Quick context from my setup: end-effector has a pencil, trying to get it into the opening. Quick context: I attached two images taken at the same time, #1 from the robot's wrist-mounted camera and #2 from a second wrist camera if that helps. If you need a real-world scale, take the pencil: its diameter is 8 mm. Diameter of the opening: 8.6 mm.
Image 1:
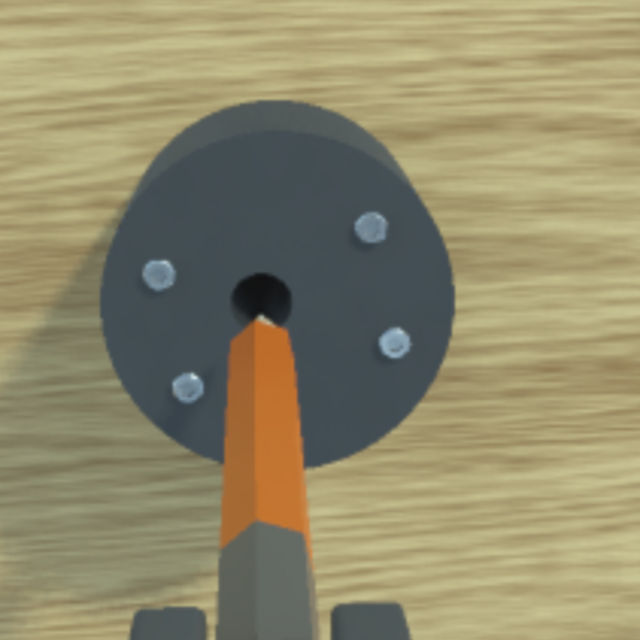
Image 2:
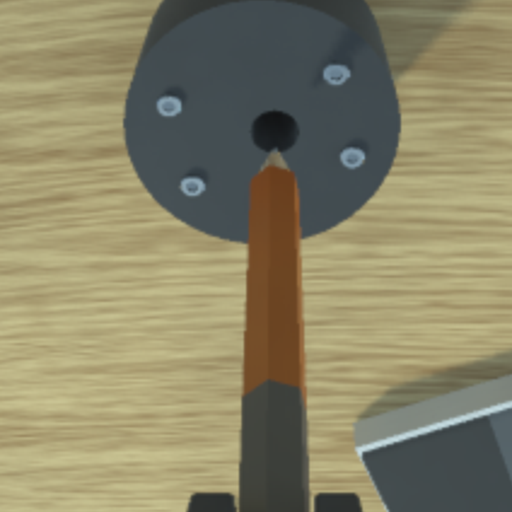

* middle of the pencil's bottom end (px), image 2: (274, 150)
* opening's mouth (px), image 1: (261, 303)
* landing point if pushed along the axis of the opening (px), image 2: (274, 132)
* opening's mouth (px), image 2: (274, 132)
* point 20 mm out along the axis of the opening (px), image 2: (274, 182)
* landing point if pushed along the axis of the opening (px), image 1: (261, 303)
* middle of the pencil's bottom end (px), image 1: (261, 319)
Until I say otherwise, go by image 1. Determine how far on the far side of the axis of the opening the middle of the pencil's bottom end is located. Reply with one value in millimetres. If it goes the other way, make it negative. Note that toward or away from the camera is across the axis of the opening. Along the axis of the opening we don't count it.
0.0
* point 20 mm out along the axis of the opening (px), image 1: (262, 347)
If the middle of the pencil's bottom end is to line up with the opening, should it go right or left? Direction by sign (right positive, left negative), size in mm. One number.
0.0
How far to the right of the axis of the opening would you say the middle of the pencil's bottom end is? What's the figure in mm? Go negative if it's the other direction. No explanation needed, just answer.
0.0
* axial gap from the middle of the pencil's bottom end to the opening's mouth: 8.0 mm
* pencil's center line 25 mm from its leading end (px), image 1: (262, 383)
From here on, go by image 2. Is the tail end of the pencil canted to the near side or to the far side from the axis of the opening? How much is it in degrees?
0 deg
